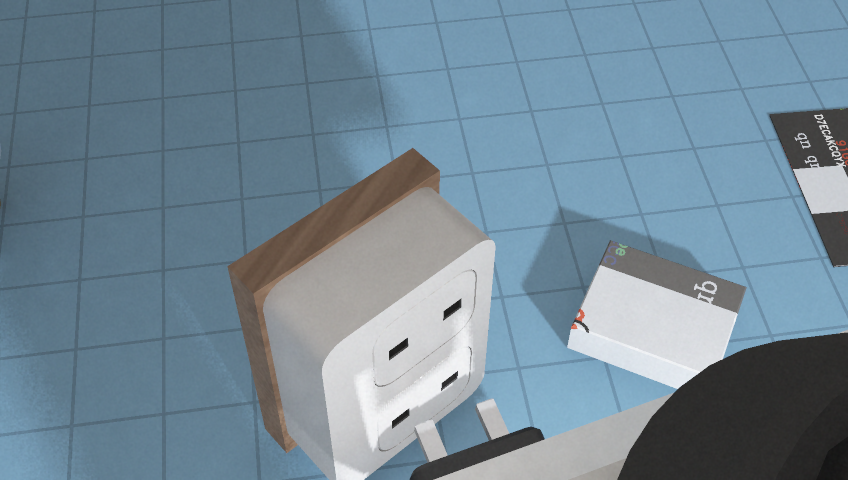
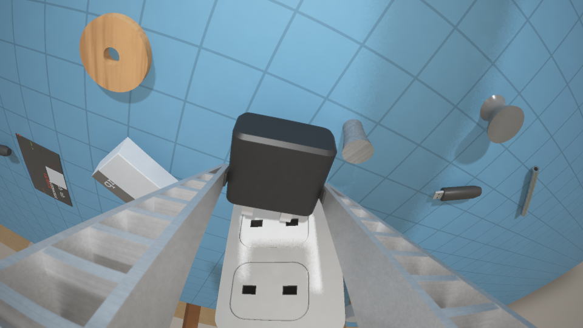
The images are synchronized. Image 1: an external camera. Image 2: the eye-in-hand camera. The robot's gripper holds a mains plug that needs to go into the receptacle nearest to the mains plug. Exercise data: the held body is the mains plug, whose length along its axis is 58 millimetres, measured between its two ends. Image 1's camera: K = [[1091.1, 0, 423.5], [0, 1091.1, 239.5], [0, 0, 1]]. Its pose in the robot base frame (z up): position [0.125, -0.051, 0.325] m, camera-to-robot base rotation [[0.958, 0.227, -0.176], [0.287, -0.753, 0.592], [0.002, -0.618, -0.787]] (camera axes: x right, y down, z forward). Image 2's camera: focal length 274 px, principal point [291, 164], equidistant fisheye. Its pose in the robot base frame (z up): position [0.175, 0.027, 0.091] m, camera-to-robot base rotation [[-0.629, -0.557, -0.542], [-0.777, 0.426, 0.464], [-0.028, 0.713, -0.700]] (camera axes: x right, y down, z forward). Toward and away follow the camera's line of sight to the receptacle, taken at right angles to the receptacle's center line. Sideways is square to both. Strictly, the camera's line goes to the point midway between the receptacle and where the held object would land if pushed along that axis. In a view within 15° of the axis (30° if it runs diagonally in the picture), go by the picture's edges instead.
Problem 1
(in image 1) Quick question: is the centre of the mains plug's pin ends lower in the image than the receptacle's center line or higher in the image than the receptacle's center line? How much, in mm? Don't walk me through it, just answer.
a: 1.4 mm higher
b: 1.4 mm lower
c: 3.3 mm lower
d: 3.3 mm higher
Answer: d
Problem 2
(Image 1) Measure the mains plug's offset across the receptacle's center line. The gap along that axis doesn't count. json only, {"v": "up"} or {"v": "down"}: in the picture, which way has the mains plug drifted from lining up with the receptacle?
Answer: {"v": "up"}
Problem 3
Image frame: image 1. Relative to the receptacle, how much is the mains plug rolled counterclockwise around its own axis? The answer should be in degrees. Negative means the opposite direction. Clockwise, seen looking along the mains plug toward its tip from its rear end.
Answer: 0.0
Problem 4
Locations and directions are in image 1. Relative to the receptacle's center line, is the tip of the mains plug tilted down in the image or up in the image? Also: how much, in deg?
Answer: up, 20.8°
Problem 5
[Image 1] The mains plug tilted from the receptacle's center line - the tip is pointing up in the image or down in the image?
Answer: up
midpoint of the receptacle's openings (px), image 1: [425, 399]
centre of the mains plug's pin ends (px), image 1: [453, 413]
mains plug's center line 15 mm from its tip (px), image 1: [470, 453]
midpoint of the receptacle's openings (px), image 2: [274, 222]
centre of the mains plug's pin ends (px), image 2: [265, 216]
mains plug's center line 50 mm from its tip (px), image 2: [283, 145]
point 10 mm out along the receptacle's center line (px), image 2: [271, 213]
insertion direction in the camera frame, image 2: [0.12, 0.70, 0.71]
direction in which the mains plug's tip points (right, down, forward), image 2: [-0.22, 0.77, 0.60]
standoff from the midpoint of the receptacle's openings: 11.1 mm
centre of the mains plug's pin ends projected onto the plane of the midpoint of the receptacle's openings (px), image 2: [269, 226]
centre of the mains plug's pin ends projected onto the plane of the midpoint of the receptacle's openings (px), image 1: [431, 391]
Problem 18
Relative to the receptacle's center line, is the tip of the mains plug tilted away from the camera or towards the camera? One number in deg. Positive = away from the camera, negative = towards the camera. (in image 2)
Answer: -0.7
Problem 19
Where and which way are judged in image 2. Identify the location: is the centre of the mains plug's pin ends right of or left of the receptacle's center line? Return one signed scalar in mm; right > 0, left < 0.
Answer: -3.3
